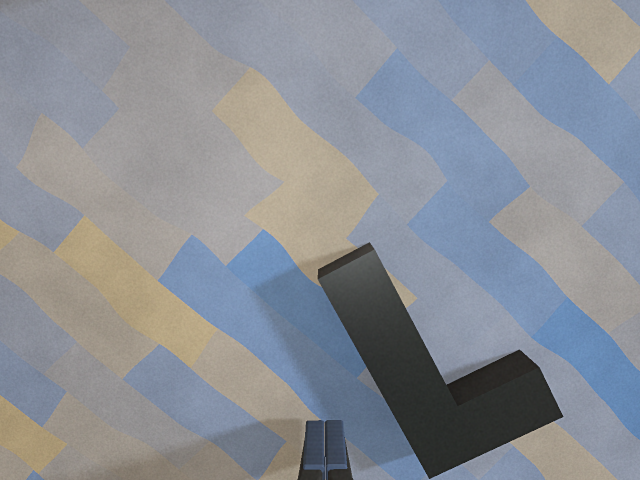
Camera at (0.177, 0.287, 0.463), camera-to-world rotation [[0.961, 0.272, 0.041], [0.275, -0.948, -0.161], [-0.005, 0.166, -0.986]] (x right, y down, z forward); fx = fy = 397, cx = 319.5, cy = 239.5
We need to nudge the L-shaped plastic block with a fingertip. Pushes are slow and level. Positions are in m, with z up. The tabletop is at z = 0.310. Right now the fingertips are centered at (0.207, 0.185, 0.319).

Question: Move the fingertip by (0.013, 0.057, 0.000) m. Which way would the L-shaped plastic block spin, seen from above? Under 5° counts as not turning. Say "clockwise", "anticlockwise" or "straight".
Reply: clockwise

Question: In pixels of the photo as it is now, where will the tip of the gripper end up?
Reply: (400, 321)

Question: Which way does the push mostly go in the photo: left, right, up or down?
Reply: up

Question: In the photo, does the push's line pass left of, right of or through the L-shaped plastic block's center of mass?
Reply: Left of it

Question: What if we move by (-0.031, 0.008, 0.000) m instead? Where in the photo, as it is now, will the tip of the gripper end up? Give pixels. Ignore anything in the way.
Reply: (255, 405)

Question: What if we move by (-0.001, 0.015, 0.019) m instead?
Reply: (335, 442)

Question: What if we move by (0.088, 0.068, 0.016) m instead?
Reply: (627, 367)
